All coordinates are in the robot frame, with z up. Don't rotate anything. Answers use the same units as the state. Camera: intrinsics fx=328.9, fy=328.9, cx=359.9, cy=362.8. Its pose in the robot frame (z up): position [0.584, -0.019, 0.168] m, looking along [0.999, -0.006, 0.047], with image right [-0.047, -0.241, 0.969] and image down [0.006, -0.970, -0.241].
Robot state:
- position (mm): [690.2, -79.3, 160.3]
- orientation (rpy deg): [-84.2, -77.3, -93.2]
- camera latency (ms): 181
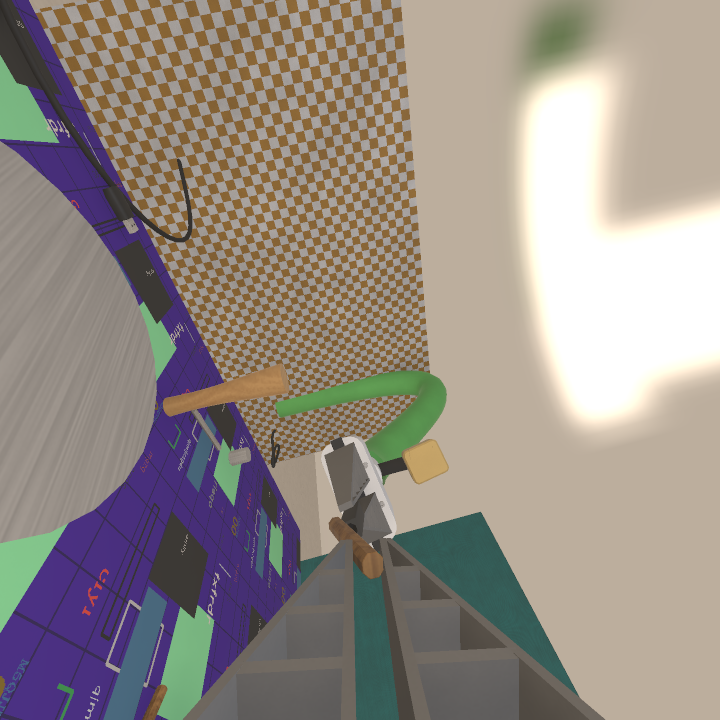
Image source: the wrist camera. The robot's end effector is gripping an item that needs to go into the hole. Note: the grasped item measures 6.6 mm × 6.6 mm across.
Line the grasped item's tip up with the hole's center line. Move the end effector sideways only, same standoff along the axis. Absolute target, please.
[688.3, -88.4, 163.7]

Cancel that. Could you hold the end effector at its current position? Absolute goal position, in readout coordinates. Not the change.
[690.2, -79.3, 160.3]

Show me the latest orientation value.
[-84.2, -77.3, -93.2]
